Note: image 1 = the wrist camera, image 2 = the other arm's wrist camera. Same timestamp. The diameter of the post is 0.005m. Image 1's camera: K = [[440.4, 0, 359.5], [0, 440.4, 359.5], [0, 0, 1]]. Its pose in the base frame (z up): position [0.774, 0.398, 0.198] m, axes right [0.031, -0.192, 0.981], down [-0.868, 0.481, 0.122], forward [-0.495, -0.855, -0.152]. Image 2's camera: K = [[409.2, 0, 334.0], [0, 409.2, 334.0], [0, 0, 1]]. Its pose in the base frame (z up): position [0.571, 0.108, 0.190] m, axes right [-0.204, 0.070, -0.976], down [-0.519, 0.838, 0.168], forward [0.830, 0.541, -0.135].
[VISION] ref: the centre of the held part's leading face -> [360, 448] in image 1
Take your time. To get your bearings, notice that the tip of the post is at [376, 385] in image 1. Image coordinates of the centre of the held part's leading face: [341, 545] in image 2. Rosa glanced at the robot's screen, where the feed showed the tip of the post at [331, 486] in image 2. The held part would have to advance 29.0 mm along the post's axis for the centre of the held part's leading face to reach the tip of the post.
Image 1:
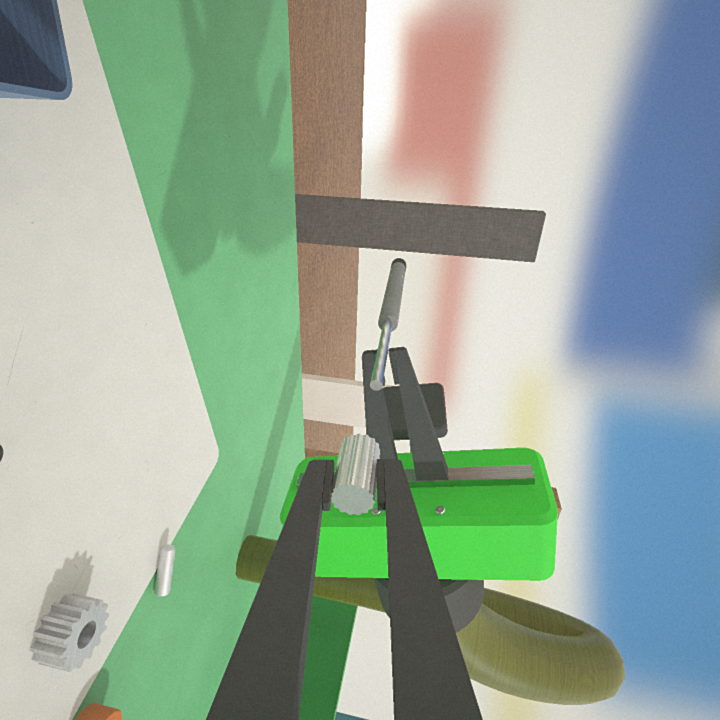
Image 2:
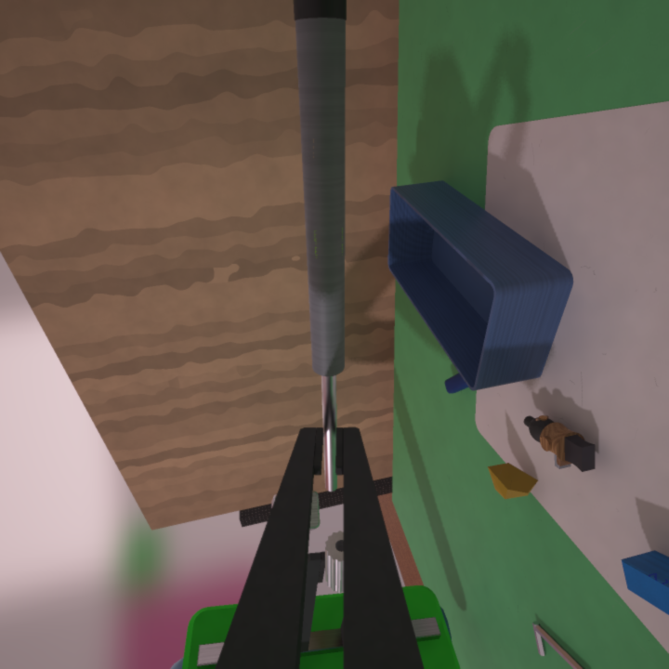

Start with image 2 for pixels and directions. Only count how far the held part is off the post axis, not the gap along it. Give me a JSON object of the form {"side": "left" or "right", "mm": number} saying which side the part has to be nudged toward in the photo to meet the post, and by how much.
{"side": "left", "mm": 3.9}
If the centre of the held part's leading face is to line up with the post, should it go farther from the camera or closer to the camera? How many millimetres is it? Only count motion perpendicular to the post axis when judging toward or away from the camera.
Farther, 7.9 mm
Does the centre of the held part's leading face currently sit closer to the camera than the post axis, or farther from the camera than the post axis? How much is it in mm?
Closer, 7.9 mm
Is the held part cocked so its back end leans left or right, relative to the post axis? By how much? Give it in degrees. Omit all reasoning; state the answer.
Left, 1°
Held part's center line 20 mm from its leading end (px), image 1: [353, 492]
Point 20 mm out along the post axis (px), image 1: [370, 414]
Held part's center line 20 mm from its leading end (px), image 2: [340, 572]
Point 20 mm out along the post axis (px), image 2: [332, 516]
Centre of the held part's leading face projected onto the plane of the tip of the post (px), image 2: [341, 503]
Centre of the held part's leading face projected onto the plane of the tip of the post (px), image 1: [369, 402]
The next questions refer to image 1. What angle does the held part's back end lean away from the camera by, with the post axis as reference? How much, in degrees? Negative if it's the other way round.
2
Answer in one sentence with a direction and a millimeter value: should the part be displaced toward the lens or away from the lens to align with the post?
It should be displaced 8.7 mm toward the lens.
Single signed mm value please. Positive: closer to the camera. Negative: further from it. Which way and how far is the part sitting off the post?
-8.7
